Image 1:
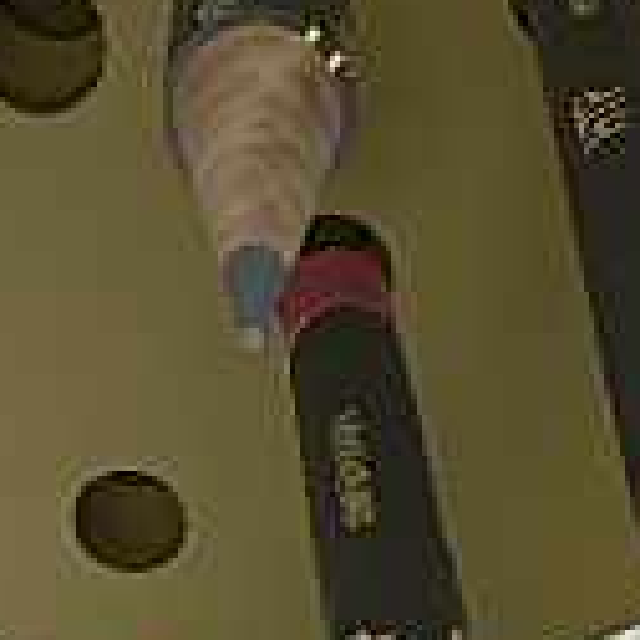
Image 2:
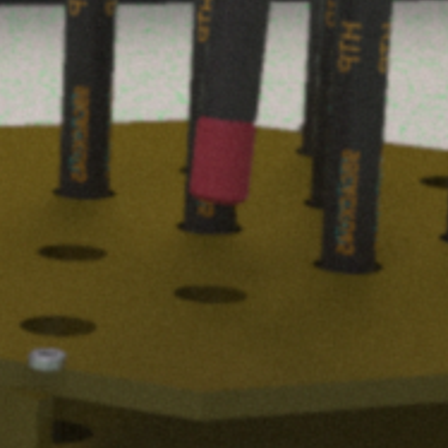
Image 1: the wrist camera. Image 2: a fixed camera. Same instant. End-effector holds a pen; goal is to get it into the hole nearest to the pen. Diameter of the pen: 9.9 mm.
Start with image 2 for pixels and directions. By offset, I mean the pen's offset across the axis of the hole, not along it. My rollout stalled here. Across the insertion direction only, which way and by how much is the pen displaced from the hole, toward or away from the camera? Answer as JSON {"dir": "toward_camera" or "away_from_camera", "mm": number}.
{"dir": "away_from_camera", "mm": 5}

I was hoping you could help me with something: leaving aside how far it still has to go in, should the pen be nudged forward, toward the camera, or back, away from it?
forward

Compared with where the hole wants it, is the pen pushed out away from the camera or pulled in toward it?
Pushed out

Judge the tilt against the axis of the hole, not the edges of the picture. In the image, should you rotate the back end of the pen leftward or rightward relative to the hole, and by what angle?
Leftward, 4°

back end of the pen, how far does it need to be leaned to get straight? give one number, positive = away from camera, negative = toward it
-5°

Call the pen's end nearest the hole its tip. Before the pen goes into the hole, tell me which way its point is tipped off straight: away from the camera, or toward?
Toward
